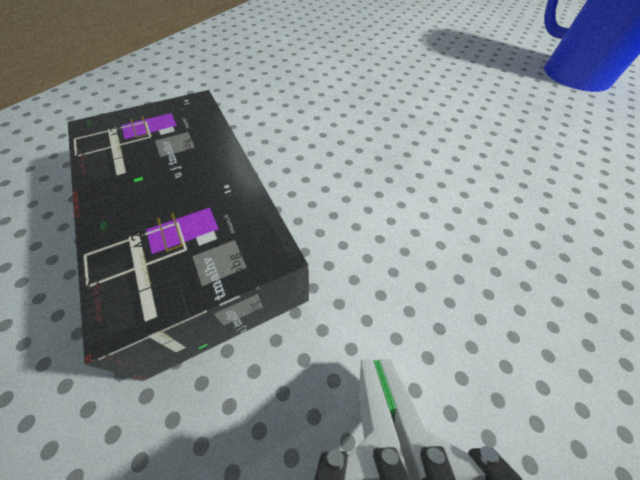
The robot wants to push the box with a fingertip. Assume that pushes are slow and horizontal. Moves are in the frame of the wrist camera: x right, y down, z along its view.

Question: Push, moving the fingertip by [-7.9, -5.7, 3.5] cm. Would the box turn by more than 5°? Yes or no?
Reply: No

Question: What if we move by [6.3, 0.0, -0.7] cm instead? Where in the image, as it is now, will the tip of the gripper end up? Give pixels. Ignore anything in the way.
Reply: [529, 388]

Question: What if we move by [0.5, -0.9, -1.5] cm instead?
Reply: [394, 373]

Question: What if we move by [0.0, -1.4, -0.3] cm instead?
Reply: [375, 350]
